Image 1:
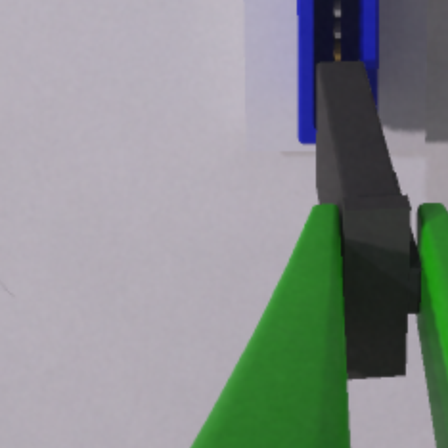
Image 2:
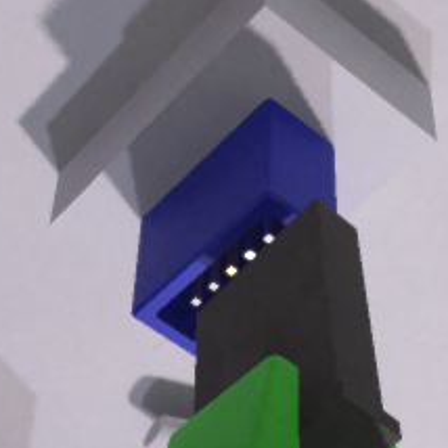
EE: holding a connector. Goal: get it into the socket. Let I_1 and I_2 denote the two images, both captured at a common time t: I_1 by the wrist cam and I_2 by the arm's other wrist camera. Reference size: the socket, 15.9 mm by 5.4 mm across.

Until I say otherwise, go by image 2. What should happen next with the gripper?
Tilt the connector's rear end 9° away from the camera, pivoting on its leading end. Shift the connector 3.8 mm left and 4.4 mm away from the camera. Then guide it straight in.

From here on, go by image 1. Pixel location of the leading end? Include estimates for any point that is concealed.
(339, 126)

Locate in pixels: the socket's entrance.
(338, 61)

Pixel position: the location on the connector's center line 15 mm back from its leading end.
(355, 201)

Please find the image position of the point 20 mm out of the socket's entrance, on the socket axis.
(342, 128)

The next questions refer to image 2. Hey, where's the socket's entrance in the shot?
(231, 281)

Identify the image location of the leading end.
(274, 272)

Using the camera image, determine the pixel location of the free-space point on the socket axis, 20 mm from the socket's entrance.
(225, 438)

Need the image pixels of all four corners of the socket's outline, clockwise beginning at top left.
(153, 315), (268, 212), (314, 245), (196, 344)

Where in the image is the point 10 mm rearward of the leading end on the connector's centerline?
(277, 335)

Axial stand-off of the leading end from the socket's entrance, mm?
4.1 mm

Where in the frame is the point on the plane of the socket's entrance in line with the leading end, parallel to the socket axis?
(274, 243)

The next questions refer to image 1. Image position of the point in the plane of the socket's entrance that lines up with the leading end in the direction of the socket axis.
(338, 112)
